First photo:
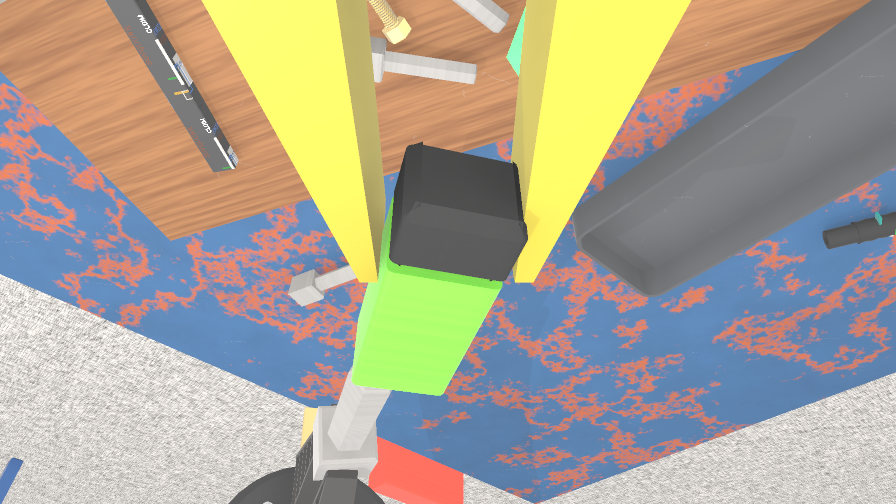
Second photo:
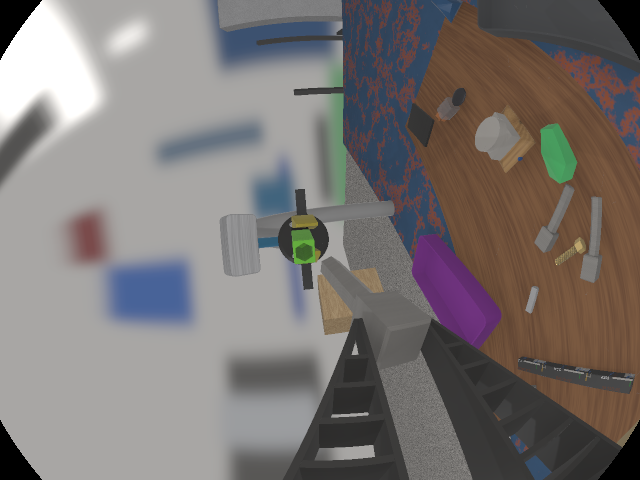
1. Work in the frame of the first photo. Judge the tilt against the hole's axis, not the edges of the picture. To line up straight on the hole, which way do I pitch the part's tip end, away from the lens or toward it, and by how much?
Away from the lens, 7.7°
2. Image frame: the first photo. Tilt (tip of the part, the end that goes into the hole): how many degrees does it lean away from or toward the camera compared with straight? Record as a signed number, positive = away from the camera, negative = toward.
-7.7°
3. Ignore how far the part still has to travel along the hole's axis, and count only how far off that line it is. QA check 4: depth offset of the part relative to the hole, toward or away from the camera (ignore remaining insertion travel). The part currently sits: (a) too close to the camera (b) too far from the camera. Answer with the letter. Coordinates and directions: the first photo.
b
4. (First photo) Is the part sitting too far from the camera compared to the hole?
Yes
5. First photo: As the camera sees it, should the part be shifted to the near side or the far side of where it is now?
the near side
